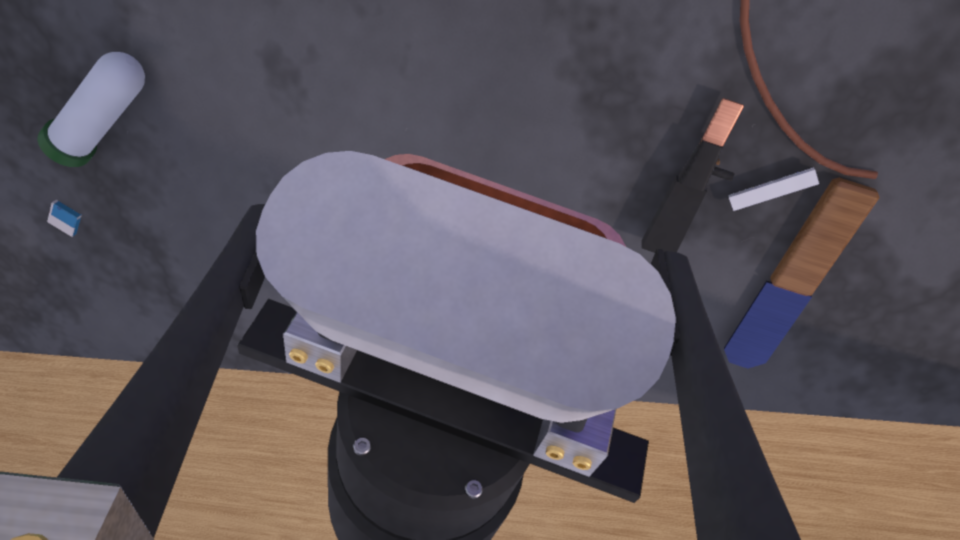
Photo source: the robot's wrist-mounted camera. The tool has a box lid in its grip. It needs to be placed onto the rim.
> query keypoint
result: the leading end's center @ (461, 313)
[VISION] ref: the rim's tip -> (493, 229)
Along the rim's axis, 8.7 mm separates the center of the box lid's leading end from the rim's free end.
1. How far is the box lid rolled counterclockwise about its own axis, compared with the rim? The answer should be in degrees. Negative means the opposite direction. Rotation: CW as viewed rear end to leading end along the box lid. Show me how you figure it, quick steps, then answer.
Across its leading end, its midline runs from (302, 255) to (623, 373)
Matched to the rim, that would run from (303, 255) to (623, 373)
So it's rolled about 0°
=> 0

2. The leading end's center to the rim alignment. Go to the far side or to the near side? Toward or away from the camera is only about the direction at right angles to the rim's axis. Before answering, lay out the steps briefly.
Leading end at (461, 313), rim at (493, 229)
Gap along the axis ≈ 8.7 mm
Pushed straight on, it lands at (459, 323)
Its miss has a component of 98.3 px to the near side
Scale that way ≈ 5.0 px/mm
Offset = 98.3 / 5.0 = 19.7 mm
=> far side

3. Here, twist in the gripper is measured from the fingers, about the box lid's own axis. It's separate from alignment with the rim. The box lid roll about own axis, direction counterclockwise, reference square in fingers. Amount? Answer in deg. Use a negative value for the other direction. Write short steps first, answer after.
Across its leading end, its midline runs from (302, 255) to (623, 373)
Square in the fingers, that would run from (290, 294) to (629, 332)
So it's rolled about 14° clockwise
=> -14

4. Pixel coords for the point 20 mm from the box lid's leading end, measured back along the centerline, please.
(464, 282)

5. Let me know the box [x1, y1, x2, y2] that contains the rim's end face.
[358, 154, 628, 309]

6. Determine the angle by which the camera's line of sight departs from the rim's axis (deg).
21°

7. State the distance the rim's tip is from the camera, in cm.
12.8 cm

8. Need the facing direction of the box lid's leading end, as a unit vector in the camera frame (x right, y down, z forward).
[-0.05, 0.29, 0.96]
